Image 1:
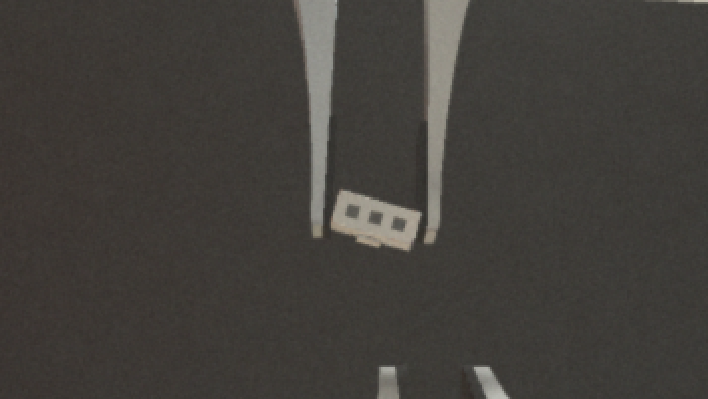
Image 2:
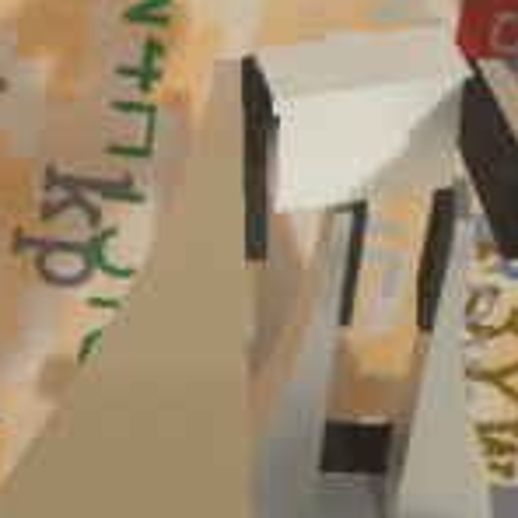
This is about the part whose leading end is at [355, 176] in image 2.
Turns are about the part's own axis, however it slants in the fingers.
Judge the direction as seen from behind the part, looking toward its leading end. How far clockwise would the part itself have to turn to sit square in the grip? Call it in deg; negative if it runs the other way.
12

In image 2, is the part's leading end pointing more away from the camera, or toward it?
away
